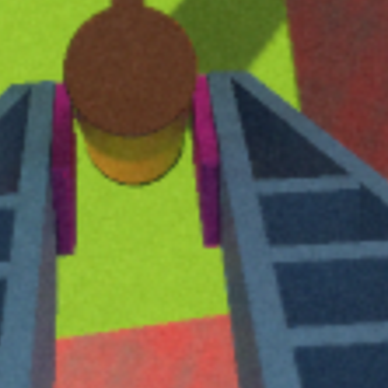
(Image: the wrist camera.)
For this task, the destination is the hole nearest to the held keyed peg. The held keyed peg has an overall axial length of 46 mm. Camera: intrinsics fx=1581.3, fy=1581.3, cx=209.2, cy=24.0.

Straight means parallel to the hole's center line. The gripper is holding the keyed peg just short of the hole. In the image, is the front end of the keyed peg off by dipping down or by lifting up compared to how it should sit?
down
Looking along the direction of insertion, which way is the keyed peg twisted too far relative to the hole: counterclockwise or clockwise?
clockwise
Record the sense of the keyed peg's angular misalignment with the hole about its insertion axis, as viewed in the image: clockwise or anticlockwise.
clockwise
